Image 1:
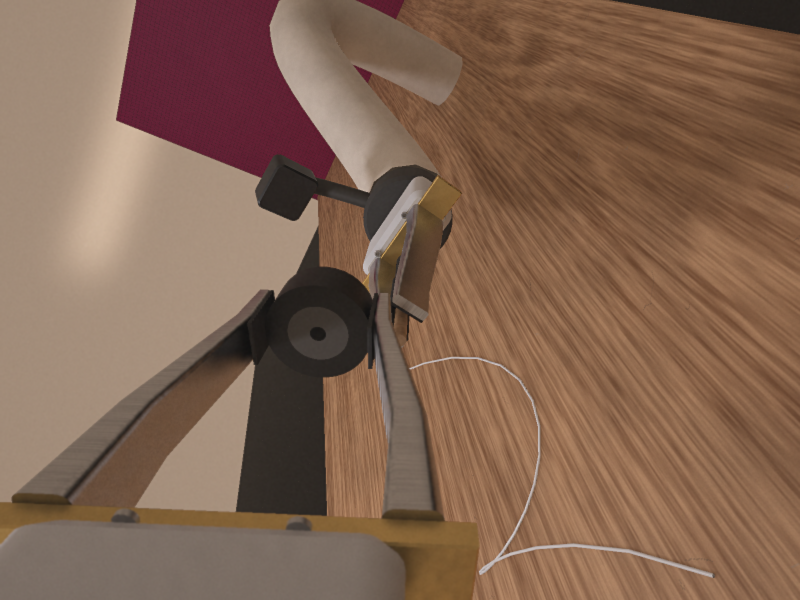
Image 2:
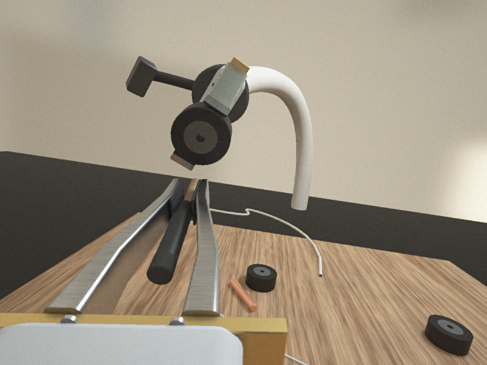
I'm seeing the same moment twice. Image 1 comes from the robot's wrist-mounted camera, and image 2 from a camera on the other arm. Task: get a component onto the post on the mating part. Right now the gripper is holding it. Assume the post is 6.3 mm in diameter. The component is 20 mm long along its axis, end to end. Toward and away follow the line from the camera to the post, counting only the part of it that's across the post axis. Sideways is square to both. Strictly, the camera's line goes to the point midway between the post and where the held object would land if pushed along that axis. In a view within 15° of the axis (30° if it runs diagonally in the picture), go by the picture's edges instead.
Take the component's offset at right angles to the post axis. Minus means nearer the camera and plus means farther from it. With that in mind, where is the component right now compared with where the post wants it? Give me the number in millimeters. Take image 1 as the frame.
-7.0 mm
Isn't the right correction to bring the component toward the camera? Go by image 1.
No
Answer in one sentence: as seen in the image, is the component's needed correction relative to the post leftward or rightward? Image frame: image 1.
Its needed correction is rightward.
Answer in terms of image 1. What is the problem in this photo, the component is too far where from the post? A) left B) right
A
